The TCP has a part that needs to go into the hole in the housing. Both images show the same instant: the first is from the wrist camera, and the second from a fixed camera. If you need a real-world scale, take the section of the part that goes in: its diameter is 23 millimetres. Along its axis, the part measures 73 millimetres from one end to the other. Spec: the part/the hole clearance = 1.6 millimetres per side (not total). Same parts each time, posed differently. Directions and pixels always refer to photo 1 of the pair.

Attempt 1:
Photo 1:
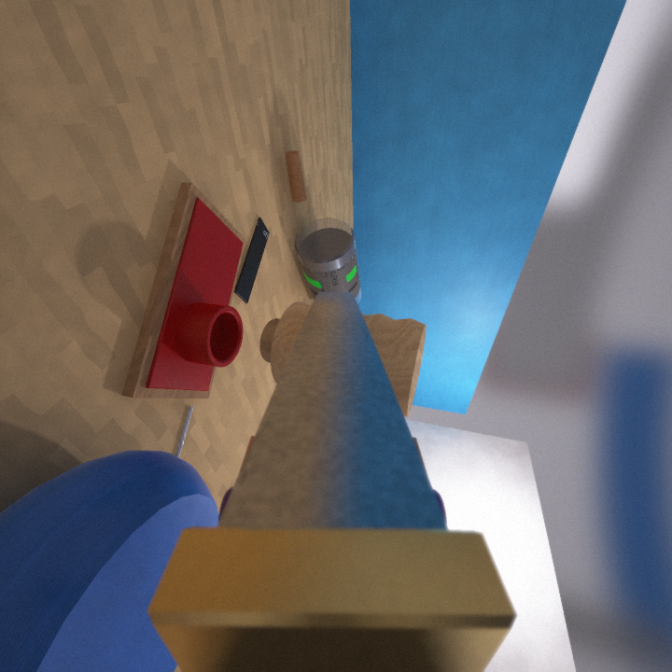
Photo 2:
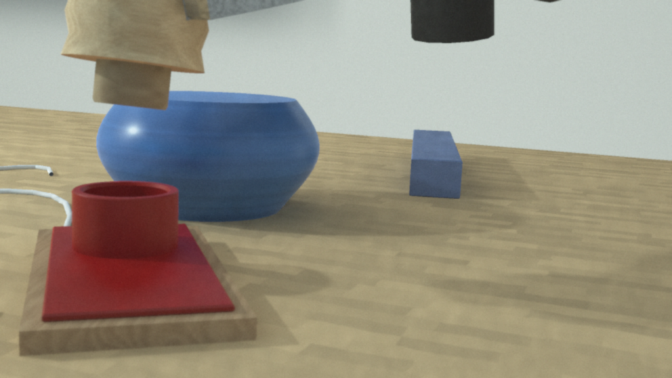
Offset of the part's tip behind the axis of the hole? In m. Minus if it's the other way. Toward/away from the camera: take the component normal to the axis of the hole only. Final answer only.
-0.0009
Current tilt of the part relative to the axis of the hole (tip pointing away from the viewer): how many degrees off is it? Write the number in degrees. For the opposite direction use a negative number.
6
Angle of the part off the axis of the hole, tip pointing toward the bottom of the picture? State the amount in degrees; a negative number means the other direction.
-3
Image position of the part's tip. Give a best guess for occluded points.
(272, 340)
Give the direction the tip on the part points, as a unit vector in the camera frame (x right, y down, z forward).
[-0.93, -0.18, 0.33]
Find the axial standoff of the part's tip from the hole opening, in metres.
0.0267 m

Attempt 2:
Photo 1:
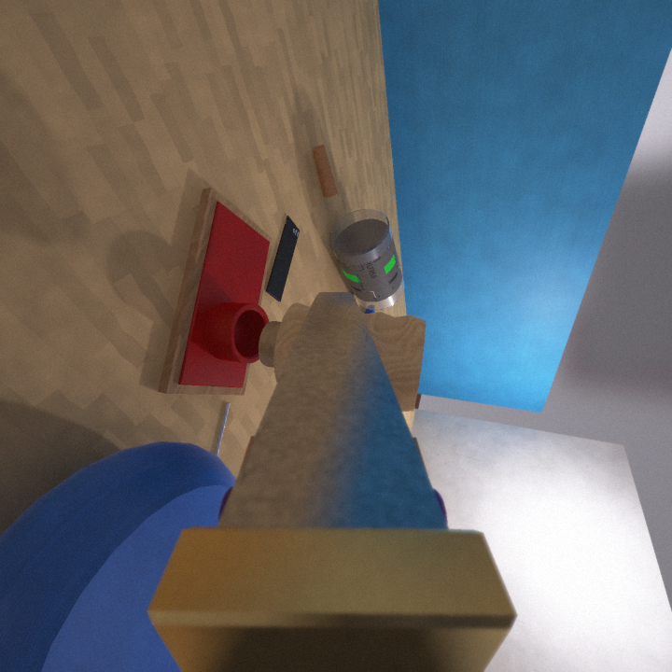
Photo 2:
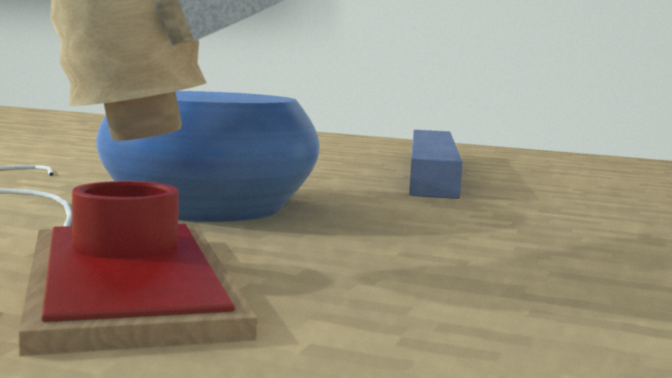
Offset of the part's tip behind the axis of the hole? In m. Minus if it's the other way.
-0.0075
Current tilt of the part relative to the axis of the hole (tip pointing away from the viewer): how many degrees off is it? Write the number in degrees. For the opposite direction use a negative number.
-11
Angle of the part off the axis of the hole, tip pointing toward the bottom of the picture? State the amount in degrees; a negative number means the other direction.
-2
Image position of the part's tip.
(269, 343)
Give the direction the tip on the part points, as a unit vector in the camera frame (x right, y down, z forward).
[-0.96, -0.13, 0.23]
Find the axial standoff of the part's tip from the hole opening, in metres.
0.0173 m

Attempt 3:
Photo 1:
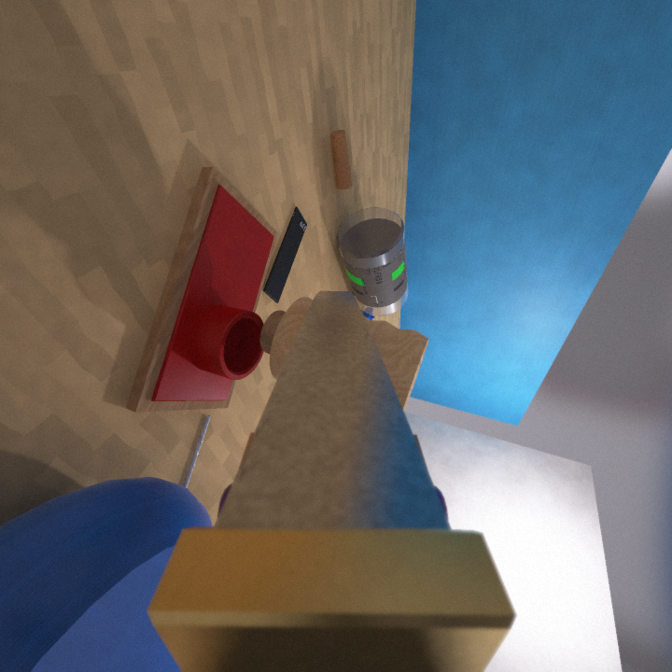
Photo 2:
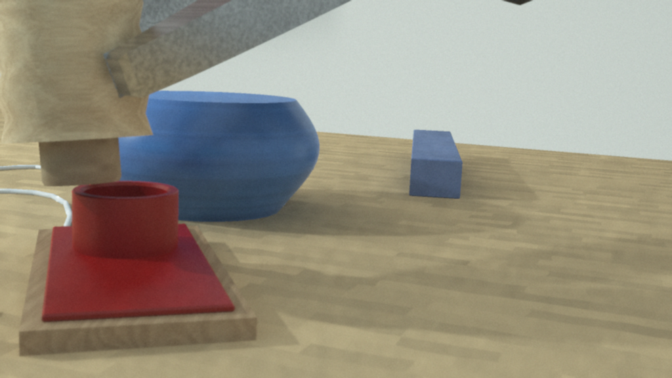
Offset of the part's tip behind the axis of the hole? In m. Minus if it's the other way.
0.0138
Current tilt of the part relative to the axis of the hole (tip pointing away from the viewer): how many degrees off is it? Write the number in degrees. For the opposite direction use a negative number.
-4
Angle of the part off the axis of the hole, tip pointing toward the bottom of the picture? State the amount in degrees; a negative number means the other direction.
-6
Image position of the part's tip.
(273, 331)
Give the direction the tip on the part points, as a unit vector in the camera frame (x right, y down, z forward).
[-0.90, -0.31, 0.31]
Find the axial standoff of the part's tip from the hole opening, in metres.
0.0040 m
